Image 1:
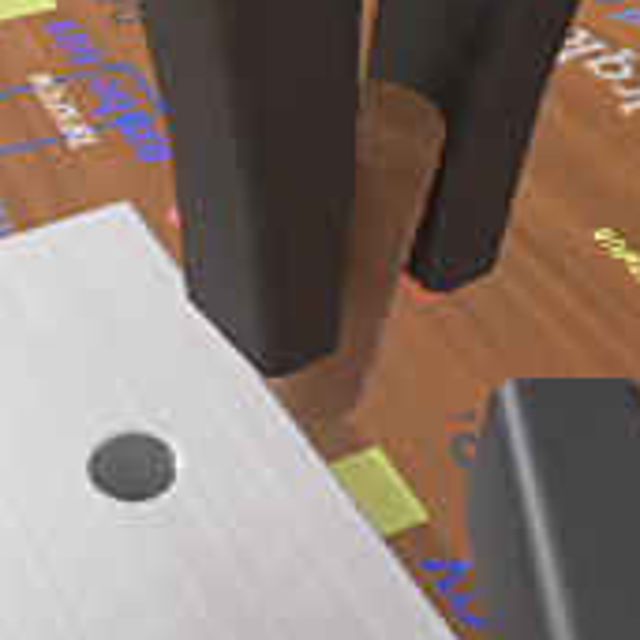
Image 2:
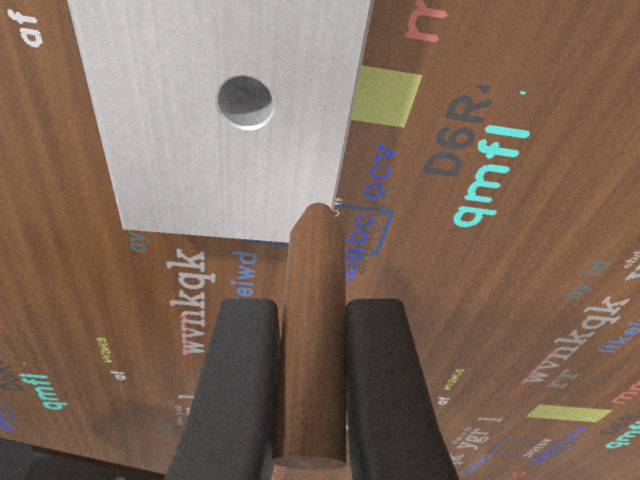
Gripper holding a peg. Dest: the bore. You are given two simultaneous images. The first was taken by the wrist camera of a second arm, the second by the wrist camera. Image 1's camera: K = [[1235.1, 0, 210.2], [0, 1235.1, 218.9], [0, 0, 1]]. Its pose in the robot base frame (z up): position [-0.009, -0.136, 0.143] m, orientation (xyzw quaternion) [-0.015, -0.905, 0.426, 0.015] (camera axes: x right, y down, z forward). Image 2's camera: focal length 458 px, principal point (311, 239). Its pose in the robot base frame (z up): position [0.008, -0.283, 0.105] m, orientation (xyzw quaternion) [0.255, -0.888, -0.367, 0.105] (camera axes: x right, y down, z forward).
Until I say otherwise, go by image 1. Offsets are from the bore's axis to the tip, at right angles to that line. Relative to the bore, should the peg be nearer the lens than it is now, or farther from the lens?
Farther
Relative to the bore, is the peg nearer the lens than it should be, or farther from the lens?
Nearer
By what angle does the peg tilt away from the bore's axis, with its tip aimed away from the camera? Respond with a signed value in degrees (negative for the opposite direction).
9
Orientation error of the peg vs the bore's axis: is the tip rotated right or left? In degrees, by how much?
left, 4°
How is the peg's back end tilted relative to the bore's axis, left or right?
right
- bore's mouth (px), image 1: (134, 464)
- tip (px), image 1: (309, 409)
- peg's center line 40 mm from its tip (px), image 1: (370, 174)
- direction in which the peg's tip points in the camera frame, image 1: [-0.08, 0.65, 0.75]
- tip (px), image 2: (318, 210)
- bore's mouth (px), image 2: (245, 103)
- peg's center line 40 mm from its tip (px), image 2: (310, 415)
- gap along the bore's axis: 15.4 mm
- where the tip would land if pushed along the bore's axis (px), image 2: (318, 165)
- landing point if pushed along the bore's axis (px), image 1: (301, 492)
